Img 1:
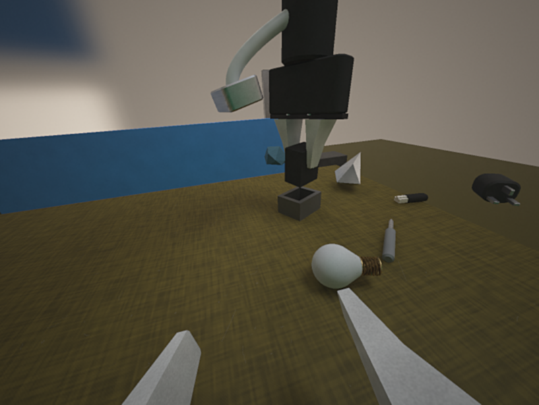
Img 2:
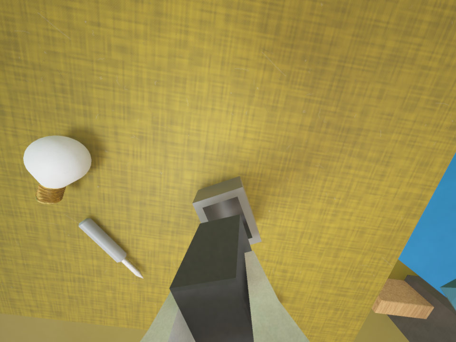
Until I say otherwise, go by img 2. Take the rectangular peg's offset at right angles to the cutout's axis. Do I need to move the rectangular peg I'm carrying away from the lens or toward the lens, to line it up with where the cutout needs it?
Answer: I need to move it toward the lens.
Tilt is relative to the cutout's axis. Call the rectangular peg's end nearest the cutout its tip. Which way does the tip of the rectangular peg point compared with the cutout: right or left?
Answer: Right
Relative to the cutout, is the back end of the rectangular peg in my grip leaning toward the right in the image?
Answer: No
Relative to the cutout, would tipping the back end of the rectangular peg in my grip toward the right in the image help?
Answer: Yes
